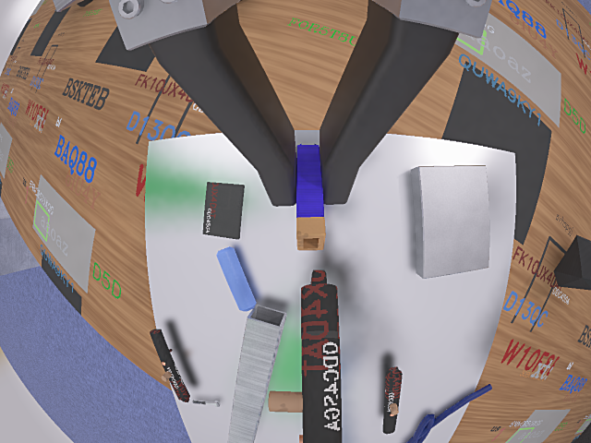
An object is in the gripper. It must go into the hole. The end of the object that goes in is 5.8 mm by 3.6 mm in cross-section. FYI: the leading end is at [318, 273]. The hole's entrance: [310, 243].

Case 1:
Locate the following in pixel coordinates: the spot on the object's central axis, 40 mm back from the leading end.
[321, 433]
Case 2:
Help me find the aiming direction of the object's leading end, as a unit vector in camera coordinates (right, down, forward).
[-0.01, -0.83, 0.56]
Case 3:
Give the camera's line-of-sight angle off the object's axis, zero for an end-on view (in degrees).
67.8°
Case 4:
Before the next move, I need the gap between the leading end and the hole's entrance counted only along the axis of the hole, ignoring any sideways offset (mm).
10.3 mm
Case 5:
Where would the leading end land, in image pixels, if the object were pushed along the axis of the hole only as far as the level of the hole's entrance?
[316, 238]
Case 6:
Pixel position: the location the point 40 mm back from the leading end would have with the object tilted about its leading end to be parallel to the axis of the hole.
[323, 430]
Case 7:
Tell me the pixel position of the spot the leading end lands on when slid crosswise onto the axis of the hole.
[311, 277]
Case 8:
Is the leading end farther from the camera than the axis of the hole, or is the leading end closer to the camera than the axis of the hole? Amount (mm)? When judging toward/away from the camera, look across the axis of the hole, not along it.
closer, 3.3 mm
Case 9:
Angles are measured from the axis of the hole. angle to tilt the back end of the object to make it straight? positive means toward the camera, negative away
-3.0°
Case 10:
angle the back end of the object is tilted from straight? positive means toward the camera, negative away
+3.0°
